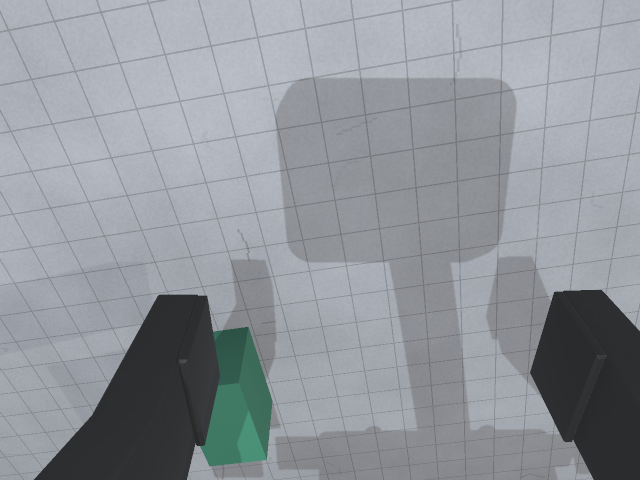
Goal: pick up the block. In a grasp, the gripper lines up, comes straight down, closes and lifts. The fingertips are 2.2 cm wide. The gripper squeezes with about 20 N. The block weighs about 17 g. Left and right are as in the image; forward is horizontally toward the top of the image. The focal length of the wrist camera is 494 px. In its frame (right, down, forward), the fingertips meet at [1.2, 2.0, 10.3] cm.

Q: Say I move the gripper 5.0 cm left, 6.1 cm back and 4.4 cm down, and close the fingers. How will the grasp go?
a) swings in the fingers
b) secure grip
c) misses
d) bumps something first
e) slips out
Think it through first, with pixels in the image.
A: Open fingertips: [113, 382] and [309, 380]
Their height above the table: 0.9 cm
Way in: clear.
The fingers overlap it by 1.7 cm from their tips.
Width at the pads: 2.0 cm
Once gripped, the pads press on it head-on.
Weight: about 17 g
Center of mass: [229, 396], 0.3 cm horizontally from the middle of where it's gripped
The pads can hold that.
Answer: b

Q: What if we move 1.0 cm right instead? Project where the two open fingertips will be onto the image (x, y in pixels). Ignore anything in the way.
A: [263, 336] and [589, 333]

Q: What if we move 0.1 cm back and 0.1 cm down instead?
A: [216, 336] and [536, 333]

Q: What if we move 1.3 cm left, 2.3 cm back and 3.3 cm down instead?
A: [197, 316] and [432, 313]

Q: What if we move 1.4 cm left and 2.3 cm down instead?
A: [172, 273] and [446, 270]

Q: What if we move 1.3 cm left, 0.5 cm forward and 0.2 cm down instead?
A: [150, 314] and [480, 310]

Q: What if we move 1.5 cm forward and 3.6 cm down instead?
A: [232, 196] and [499, 193]
